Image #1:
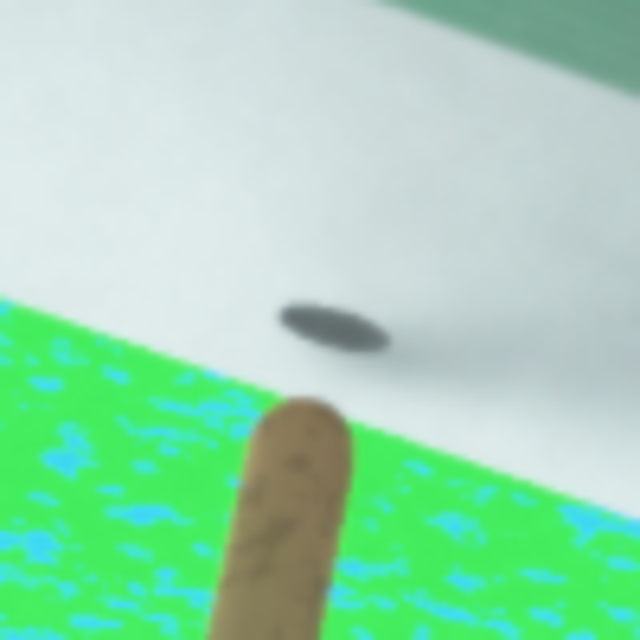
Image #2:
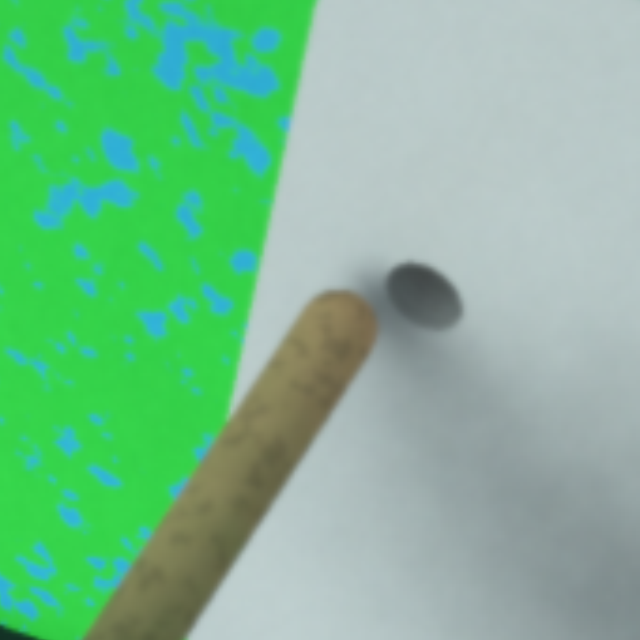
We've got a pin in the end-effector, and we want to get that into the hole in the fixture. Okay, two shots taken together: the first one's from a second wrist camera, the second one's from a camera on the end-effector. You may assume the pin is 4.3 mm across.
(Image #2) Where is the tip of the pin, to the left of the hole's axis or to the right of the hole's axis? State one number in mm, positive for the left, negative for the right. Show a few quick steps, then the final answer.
Tip at [355, 303], hole at [424, 296]
Gap along the axis ≈ 1.9 mm
Pushed straight in, it lands at [372, 279]
Its miss has a component of 51.6 px to the left
Scale that way ≈ 18.94 px/mm
Offset = 51.6 / 18.94 = 2.7 mm
=> 2.7

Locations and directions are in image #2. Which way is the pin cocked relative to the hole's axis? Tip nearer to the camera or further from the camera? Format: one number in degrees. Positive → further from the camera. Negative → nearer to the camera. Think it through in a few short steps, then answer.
Tip at [355, 303]
20 mm back along its center line: [170, 584]
If it were straight, that would be at [156, 569]
The difference has a component of 3.8 px further from the camera
At about 10.04 px/mm, that's 3.8 / 10.04 = 0.4 mm
Its back end leans asin(0.4 / 20) = 1° that way, so its tip points nearer to the camera
=> -1

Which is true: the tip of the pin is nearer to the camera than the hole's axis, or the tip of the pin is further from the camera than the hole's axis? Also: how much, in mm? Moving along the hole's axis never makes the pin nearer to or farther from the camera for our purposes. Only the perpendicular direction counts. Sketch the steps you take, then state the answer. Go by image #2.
Image #2: tip at [355, 303], hole at [424, 296]
Image #1: tip at [312, 401], hole at [333, 328]
Let g be the gap along the axis, d the offset away from image #2's camera, and s the offset to the right in image #2
s ≈ -2.7 mm
In image #2 it looks 2.3 mm out along the axis: 0.78 g + 0.63 d + 0.01 s = 2.3
In image #1 it looks -0.1 mm across the axis (right is positive): 0.88 d + 0.47 s = -0.1
Solving: g = 1.9 mm, d = 1.3 mm
=> Further, 1.3 mm

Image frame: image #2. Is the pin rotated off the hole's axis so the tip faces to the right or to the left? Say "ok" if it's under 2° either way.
Left

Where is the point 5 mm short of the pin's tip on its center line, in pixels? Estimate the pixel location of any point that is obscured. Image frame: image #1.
[285, 530]

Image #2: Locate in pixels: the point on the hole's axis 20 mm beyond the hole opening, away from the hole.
[229, 564]

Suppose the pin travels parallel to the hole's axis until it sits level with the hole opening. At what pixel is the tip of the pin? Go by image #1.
[324, 352]

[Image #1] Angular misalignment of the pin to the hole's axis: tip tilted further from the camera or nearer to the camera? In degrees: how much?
Further, 2°

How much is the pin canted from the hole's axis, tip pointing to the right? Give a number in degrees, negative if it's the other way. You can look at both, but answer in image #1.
-2
